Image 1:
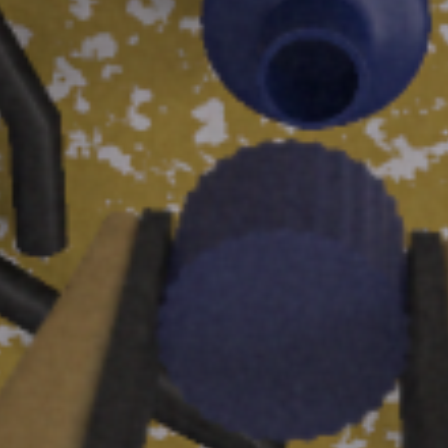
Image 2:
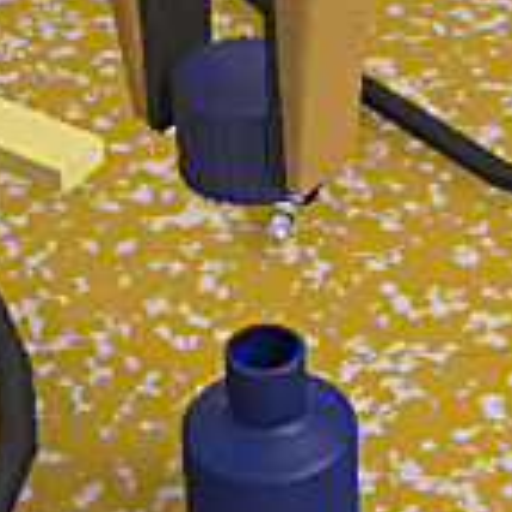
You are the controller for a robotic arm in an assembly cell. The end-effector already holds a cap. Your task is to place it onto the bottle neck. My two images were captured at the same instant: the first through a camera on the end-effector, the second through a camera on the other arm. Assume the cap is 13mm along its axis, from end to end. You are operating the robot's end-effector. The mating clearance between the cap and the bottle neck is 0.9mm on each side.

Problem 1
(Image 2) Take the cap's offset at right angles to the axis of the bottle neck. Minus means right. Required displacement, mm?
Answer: -0.7 mm

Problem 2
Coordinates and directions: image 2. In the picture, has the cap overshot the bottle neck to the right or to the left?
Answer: It has overshot to the left.

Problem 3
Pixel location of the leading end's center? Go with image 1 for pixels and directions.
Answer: (290, 240)

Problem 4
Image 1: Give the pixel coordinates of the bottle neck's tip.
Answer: (311, 80)

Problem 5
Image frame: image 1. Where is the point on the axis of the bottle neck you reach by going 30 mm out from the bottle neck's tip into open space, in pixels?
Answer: (300, 252)

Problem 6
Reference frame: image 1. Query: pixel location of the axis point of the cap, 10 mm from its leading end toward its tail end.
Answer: (284, 315)

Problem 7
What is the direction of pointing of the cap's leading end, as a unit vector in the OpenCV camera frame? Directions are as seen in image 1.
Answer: [0.04, -0.40, 0.92]

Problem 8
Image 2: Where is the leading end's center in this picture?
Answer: (249, 164)

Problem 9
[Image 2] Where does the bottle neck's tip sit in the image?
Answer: (264, 348)

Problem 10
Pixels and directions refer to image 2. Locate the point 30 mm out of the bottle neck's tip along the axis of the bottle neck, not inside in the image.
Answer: (254, 154)

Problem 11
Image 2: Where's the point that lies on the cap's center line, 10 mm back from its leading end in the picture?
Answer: (245, 95)

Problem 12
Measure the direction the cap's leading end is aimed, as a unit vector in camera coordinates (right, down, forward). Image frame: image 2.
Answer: [-0.01, 0.79, 0.61]

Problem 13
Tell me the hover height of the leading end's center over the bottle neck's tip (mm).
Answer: 28.2

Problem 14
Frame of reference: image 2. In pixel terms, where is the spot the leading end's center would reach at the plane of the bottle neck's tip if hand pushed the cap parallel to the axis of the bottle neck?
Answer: (259, 346)

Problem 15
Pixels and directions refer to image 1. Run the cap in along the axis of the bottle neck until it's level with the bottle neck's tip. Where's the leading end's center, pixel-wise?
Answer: (303, 81)
